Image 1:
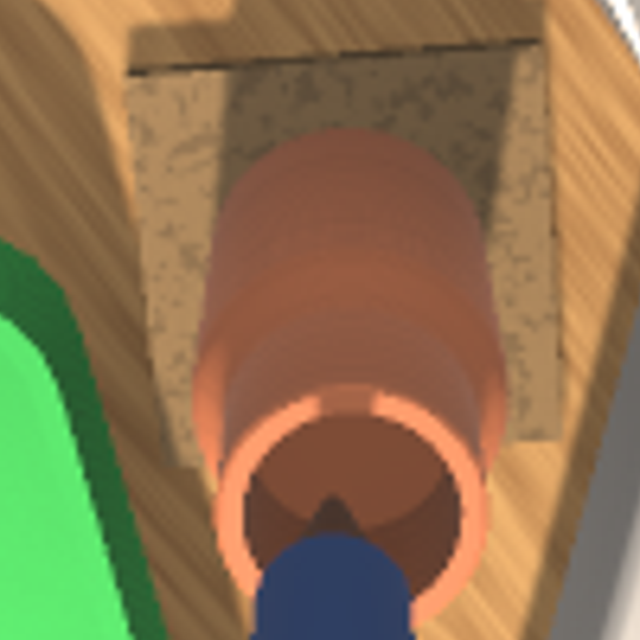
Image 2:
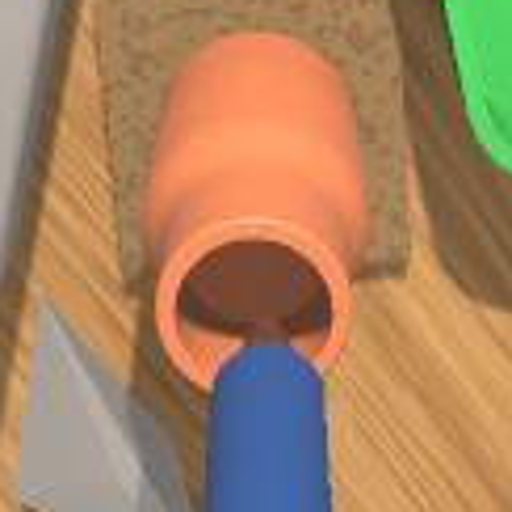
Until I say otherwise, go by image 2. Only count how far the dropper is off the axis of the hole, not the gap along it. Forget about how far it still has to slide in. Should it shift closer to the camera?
Yes

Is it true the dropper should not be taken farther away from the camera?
Yes

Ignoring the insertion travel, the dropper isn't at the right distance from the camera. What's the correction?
Bring it closer to the camera.

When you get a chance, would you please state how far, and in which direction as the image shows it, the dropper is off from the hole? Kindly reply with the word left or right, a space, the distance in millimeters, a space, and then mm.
right 1.5 mm
